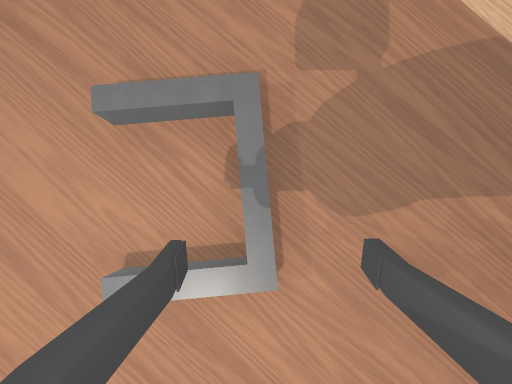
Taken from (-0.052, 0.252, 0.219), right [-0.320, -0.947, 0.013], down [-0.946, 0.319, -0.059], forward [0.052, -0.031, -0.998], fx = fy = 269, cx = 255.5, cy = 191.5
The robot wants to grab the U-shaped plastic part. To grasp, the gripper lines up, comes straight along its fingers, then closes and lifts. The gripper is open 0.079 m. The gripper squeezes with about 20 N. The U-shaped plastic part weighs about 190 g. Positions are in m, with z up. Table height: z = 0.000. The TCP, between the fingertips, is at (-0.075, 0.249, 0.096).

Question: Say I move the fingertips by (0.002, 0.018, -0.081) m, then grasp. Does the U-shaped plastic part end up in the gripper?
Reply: Yes
